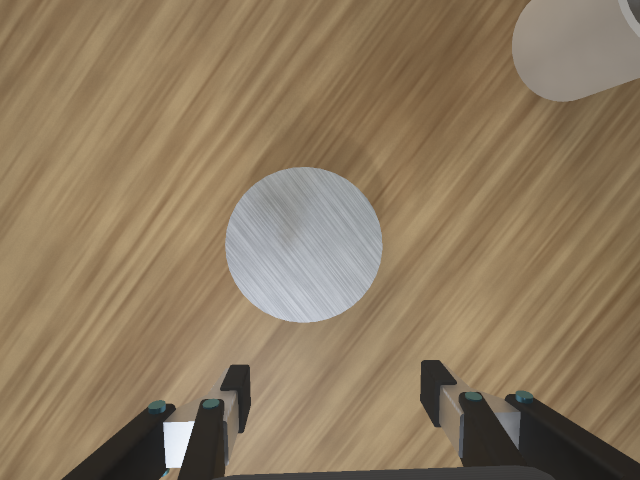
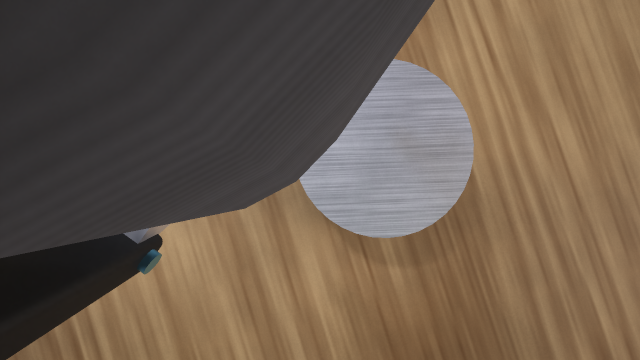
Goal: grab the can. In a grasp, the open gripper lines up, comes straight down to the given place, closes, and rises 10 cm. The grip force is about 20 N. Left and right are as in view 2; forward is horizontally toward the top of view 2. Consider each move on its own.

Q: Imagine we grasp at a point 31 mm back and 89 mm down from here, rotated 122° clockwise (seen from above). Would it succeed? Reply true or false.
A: false

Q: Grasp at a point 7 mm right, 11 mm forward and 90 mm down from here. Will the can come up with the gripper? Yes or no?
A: No
